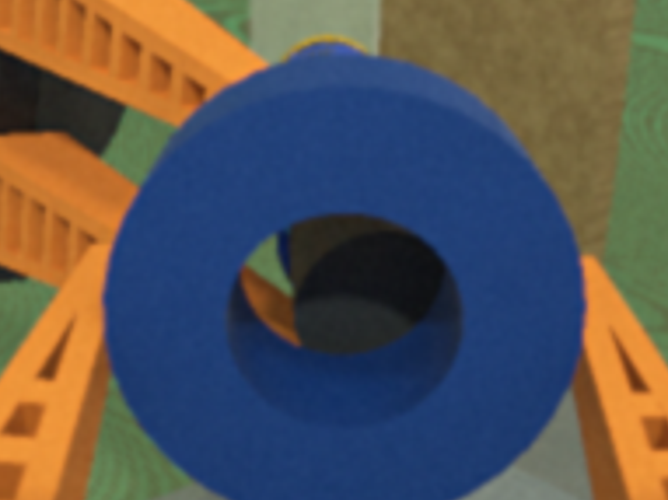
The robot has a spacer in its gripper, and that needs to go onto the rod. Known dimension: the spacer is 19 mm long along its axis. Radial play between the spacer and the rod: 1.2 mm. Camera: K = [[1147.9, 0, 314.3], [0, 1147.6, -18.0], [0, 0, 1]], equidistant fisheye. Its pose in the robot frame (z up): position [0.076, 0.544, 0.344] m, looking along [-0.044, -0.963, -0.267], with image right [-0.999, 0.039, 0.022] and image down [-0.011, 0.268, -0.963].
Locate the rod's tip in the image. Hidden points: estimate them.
(384, 315)
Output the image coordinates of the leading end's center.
(343, 261)
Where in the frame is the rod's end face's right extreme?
(471, 294)
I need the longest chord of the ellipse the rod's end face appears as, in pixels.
180 px
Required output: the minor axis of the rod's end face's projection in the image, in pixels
161 px
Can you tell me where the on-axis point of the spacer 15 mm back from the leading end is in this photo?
(344, 309)
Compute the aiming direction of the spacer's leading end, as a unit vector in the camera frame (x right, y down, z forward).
[0.01, -0.11, 0.99]
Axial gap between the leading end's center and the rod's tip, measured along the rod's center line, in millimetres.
2.2 mm
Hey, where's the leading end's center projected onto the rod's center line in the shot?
(385, 322)
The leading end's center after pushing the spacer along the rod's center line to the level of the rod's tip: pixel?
(341, 255)
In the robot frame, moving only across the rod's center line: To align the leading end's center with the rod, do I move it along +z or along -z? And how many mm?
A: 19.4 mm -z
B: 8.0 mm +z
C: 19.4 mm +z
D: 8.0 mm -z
D
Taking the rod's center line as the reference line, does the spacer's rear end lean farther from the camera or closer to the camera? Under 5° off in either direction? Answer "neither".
neither
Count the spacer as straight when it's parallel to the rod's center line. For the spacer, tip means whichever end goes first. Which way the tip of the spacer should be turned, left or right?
It should be turned to the left.
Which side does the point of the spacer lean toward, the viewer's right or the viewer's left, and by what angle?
The viewer's right, 3°
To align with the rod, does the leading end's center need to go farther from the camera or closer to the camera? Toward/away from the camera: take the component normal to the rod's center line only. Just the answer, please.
Farther
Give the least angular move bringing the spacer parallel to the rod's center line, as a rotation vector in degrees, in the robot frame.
[-1, 0, 3]
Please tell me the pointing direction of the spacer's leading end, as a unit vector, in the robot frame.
[-0.06, -0.99, -0.16]
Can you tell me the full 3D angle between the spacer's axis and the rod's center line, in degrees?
3°
